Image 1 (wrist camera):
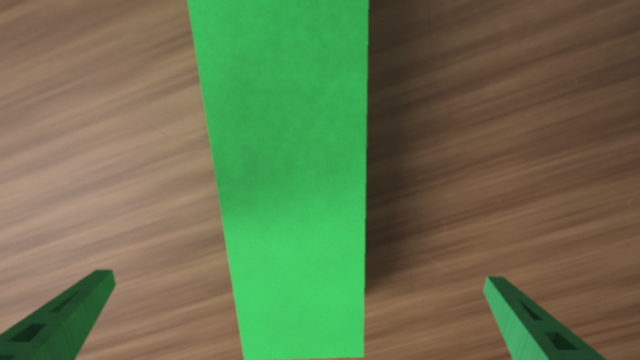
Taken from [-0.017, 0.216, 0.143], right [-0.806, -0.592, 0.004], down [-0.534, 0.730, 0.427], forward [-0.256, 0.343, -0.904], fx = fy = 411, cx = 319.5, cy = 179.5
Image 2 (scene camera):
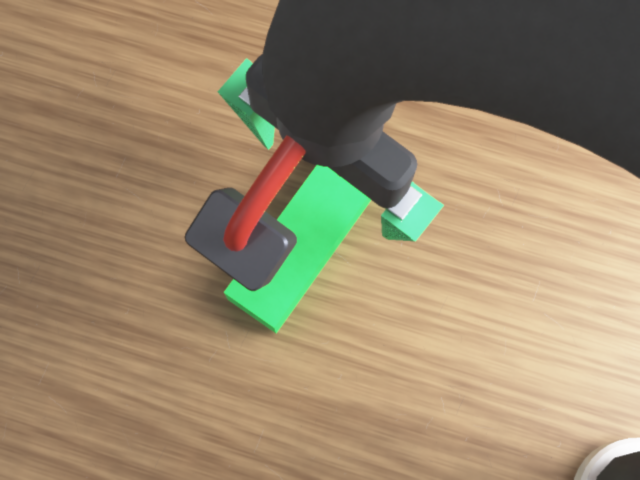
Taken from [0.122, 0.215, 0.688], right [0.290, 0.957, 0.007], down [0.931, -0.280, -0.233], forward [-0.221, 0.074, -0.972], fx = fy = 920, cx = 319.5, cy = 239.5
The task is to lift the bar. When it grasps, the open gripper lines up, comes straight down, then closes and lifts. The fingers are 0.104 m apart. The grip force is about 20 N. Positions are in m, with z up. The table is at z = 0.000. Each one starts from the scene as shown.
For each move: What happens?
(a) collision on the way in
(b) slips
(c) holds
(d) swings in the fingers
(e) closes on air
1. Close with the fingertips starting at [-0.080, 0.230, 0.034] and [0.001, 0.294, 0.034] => e
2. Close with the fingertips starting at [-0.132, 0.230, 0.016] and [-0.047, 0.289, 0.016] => a
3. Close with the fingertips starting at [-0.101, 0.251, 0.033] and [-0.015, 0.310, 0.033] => e
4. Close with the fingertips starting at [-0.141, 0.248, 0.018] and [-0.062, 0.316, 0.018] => a
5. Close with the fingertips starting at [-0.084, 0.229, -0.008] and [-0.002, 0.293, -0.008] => a
